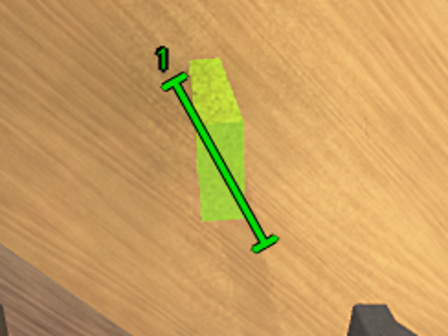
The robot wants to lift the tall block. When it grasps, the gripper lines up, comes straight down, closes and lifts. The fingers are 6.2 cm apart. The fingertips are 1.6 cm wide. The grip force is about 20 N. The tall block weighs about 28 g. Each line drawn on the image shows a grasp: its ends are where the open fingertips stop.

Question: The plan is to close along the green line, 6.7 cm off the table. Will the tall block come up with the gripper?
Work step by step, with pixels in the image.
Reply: Open fingertips: (174, 81) and (264, 243)
Way in: clear.
The fingers overlap it by 3.0 cm from their tips.
Width at the pads: 3.2 cm
Once gripped, the pads press on it head-on.
Weight: about 28 g
Center of mass: (212, 124), 0.2 cm horizontally from the middle of where it's gripped
The pads can hold that.
Answer: Yes
